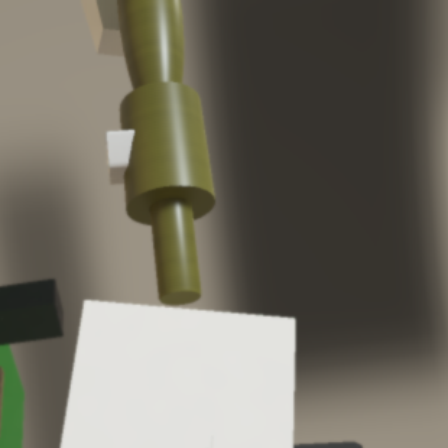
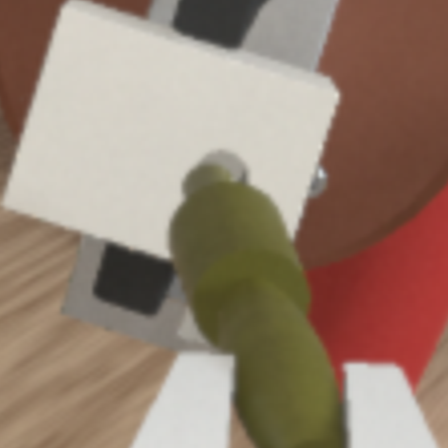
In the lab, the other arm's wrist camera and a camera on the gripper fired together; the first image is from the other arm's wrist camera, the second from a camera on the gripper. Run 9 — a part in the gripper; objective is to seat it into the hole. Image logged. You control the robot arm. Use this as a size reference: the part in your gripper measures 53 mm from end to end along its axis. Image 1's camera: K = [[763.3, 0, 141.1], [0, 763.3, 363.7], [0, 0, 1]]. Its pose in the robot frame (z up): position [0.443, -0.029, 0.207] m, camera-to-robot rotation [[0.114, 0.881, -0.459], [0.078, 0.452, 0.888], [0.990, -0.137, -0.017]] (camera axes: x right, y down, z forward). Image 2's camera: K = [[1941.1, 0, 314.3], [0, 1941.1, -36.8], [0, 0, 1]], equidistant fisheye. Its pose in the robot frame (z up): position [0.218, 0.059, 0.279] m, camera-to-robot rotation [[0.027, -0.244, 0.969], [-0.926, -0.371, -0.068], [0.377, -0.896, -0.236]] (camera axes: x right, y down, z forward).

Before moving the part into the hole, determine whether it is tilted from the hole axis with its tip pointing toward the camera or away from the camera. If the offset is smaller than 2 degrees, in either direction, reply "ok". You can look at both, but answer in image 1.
Away

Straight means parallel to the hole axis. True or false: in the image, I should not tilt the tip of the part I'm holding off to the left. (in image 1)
False

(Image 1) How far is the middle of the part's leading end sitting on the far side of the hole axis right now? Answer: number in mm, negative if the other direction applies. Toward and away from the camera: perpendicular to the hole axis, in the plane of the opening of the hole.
1.4
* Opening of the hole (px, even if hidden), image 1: (175, 348)
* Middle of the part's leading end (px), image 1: (180, 298)
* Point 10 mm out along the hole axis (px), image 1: (183, 274)
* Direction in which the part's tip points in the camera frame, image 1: [0.09, 0.96, -0.25]
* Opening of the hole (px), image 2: (220, 177)
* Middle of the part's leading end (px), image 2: (207, 185)
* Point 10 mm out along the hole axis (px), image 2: (221, 193)
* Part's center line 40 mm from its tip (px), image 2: (280, 381)
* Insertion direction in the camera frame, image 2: [-0.06, -0.04, 1.00]
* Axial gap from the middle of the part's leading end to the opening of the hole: 7.5 mm
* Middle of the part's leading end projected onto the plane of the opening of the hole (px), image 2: (207, 174)
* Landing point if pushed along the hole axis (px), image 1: (174, 354)

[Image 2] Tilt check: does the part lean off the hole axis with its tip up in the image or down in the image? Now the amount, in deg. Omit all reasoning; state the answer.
Up, 14 degrees

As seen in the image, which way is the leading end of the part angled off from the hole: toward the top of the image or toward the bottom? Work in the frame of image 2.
top
